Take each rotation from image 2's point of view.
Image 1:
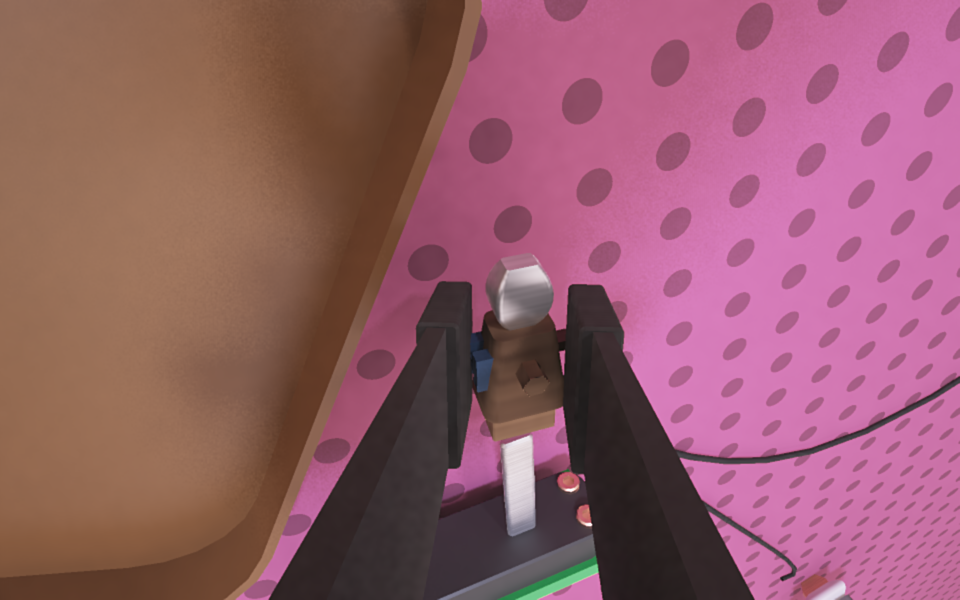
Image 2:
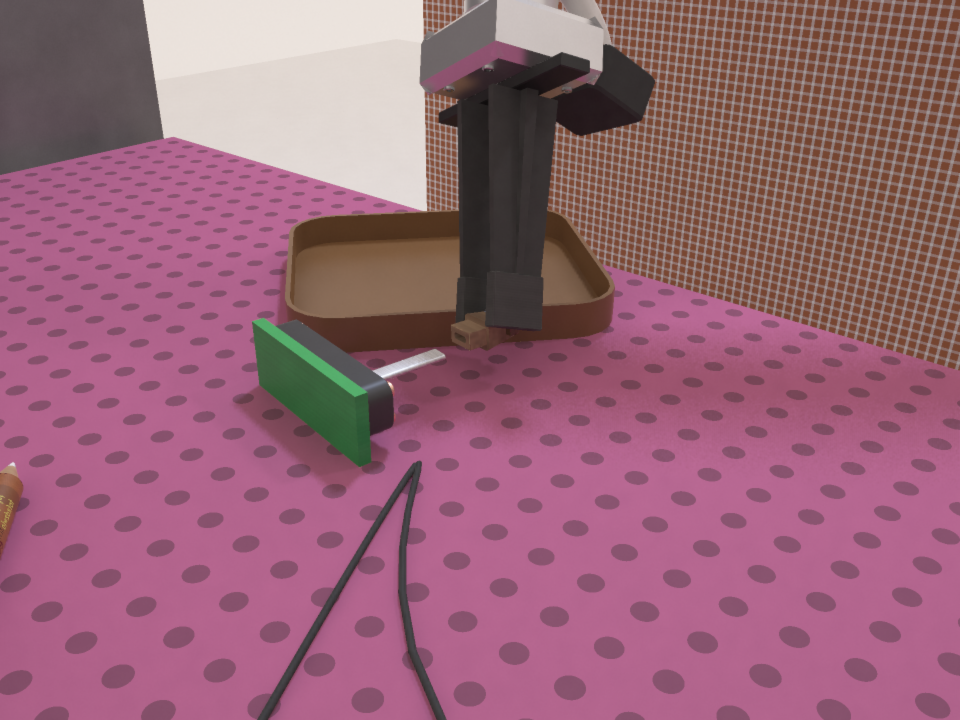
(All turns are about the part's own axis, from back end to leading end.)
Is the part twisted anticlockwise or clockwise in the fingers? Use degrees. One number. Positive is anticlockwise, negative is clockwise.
-20

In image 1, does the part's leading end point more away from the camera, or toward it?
away
